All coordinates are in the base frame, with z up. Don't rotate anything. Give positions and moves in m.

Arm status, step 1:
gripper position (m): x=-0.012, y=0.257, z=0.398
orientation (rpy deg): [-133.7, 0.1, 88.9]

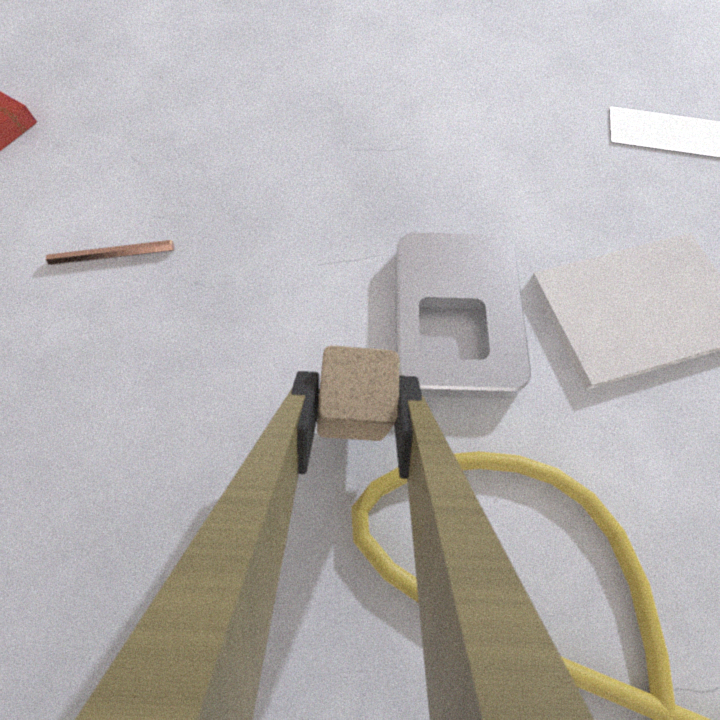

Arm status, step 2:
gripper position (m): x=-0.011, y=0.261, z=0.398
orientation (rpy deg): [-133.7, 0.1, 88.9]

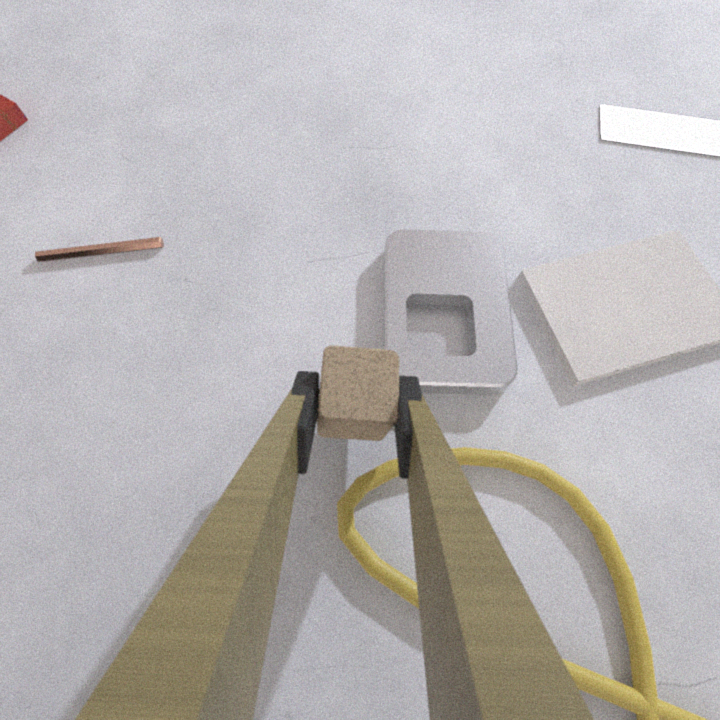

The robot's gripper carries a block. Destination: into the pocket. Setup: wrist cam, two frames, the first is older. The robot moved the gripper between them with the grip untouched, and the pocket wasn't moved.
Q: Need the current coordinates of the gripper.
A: x=-0.011, y=0.261, z=0.398
